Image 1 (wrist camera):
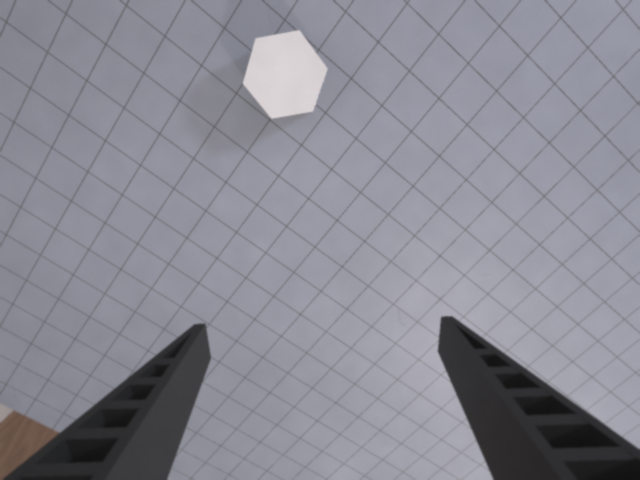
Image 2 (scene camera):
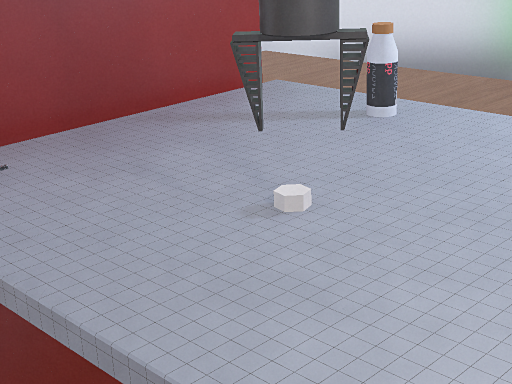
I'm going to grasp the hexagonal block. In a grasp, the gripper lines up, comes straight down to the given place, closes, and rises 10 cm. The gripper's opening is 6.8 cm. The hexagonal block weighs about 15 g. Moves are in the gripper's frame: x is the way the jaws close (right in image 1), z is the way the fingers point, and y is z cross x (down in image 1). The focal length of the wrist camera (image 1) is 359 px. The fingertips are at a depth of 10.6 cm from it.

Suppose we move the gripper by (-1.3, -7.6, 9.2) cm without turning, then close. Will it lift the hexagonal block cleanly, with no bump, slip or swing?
Yes.

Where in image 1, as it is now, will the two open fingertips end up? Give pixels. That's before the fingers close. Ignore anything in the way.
(215, 83) and (362, 78)

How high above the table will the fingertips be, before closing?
1.0 cm
